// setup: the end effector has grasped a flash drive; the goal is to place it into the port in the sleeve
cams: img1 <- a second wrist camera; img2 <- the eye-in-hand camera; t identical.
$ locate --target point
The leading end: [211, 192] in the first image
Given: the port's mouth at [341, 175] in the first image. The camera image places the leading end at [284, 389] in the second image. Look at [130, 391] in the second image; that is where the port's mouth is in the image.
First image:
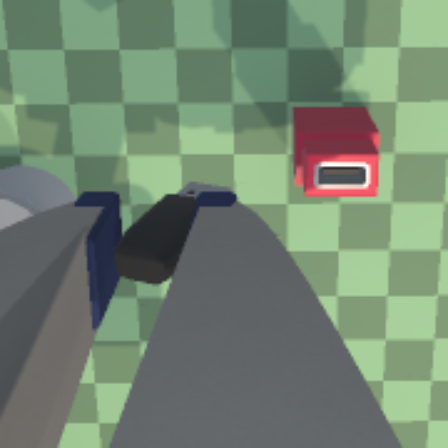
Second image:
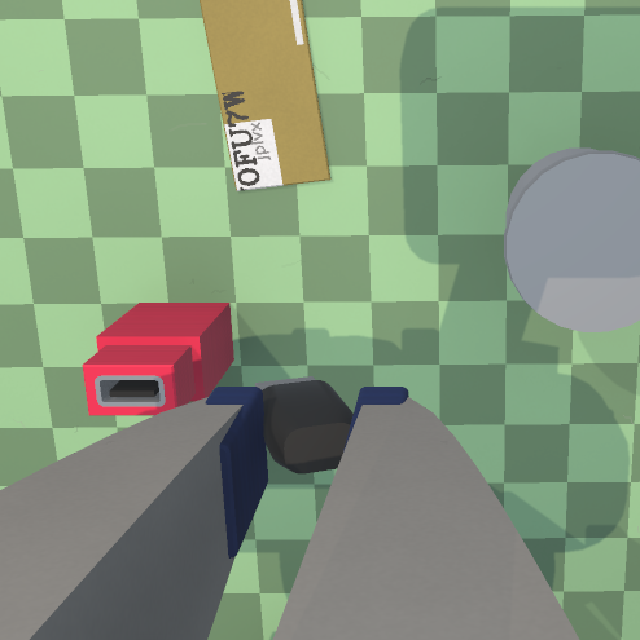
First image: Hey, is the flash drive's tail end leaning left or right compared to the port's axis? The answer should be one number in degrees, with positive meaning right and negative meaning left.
-21
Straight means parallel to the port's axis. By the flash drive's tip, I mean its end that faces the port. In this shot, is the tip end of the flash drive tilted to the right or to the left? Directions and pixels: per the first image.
It's tilted to the right.
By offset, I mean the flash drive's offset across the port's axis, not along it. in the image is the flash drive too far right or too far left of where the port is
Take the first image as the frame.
too far left
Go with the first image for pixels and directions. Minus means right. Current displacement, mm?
34.1 mm
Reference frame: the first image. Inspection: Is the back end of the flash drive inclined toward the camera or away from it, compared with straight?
The back end is inclined 5° away from the camera.
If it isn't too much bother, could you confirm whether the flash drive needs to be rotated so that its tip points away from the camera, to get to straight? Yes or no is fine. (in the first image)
Yes
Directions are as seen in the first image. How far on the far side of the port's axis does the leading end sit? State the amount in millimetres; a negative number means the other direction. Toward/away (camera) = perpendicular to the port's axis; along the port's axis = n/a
1.3
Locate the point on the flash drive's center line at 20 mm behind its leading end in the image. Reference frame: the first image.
[174, 229]
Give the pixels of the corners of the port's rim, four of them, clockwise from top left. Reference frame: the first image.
[318, 166], [366, 166], [365, 184], [317, 184]
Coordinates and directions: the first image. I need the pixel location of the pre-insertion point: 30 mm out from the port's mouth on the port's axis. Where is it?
[356, 224]
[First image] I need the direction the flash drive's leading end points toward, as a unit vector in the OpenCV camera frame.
[0.35, -0.34, 0.87]
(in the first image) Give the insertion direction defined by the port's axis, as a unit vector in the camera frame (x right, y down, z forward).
[0.00, -0.28, 0.96]
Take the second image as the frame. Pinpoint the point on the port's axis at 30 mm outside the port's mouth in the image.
[68, 455]
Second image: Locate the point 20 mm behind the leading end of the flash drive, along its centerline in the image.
[303, 419]
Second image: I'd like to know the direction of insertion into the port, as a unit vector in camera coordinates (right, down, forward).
[0.00, -0.28, 0.96]
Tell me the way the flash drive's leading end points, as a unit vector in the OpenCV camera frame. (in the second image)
[-0.35, -0.18, 0.92]
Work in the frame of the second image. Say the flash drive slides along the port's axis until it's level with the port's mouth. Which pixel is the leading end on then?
[289, 380]
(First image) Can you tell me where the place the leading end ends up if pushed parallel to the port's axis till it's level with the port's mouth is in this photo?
[212, 184]
